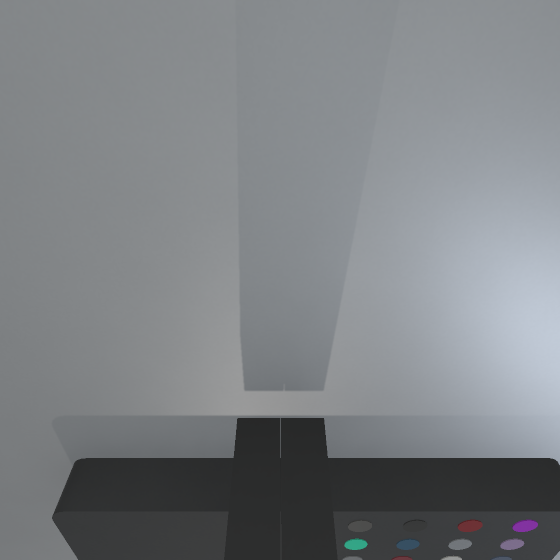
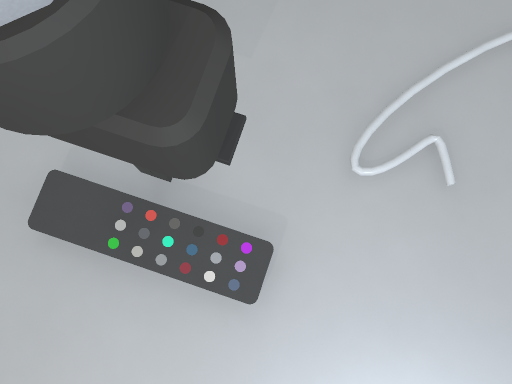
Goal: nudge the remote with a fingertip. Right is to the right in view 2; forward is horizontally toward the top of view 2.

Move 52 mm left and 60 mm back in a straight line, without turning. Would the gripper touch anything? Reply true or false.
true
